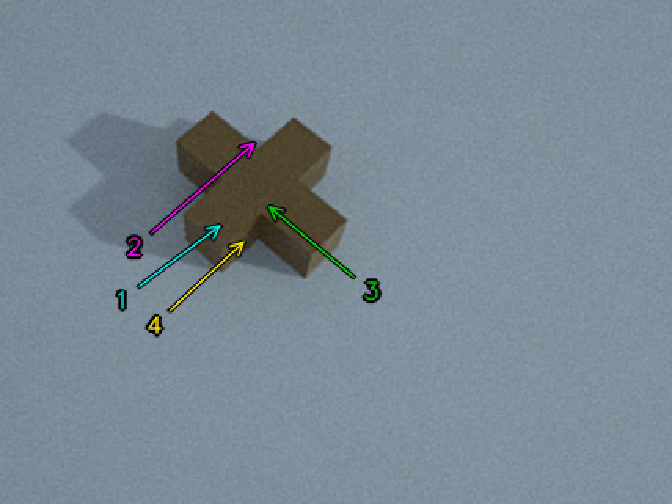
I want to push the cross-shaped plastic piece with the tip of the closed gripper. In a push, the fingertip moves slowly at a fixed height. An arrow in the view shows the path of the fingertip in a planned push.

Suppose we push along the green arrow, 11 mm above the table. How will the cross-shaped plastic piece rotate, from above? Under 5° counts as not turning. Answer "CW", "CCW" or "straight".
straight
